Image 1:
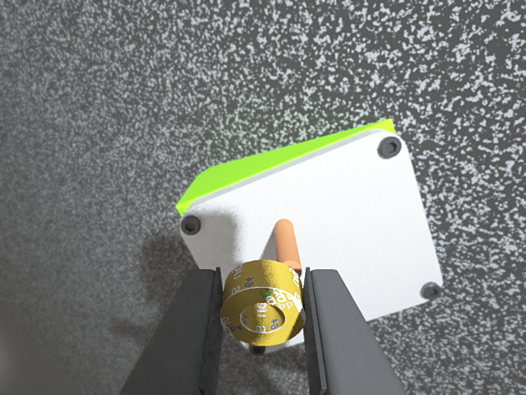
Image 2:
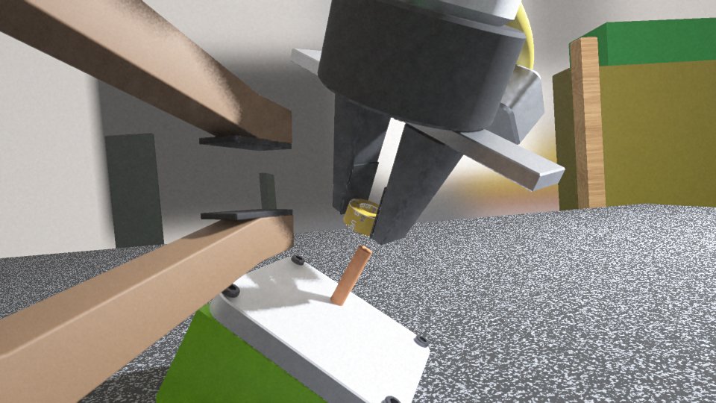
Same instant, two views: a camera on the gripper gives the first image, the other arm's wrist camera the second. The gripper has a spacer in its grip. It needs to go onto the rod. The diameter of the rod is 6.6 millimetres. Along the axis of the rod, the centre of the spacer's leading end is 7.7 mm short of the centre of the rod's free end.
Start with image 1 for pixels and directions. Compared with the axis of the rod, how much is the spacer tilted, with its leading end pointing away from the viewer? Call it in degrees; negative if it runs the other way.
-11
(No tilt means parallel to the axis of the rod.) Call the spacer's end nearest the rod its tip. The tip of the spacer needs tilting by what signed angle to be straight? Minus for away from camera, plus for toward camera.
-11°
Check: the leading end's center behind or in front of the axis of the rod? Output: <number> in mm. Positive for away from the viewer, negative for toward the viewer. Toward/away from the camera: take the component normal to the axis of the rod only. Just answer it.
-0.8
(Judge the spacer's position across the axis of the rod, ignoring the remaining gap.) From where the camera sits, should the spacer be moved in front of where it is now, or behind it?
behind
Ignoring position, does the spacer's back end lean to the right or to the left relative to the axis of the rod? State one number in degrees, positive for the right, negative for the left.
-2
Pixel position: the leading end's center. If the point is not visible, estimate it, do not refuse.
(263, 288)
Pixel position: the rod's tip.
(289, 271)
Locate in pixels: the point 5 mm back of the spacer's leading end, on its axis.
(262, 304)
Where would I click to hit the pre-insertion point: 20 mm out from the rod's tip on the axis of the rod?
(296, 325)
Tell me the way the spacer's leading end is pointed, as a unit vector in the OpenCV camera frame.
[0.03, -0.51, 0.86]
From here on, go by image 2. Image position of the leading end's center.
(363, 226)
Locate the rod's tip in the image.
(365, 249)
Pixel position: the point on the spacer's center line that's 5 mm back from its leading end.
(367, 216)
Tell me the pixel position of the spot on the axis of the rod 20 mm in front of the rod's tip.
(387, 209)
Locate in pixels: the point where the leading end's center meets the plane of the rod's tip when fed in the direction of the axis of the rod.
(355, 240)
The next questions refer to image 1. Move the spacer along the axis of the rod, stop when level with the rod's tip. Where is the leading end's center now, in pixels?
(263, 270)
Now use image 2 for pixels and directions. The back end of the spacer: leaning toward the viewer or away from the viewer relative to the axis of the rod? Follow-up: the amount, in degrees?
9° toward
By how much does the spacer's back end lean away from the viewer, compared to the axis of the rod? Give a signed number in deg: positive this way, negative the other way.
-9
